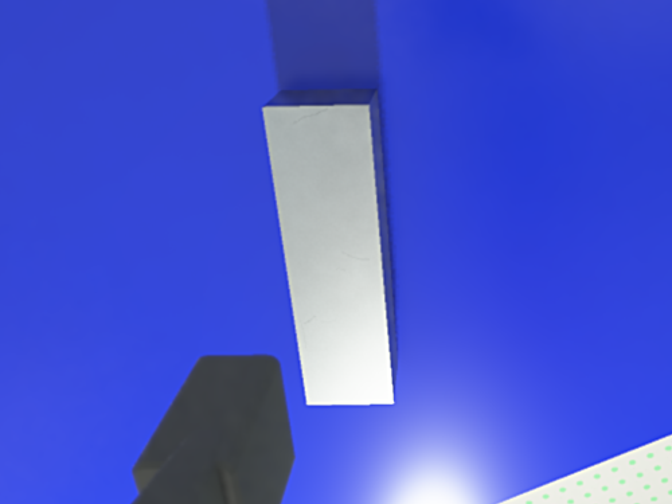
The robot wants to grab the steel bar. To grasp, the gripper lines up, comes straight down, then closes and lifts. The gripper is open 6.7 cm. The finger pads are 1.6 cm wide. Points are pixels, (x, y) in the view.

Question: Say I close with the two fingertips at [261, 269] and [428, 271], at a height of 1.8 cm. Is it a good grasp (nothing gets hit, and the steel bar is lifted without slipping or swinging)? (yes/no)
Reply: yes
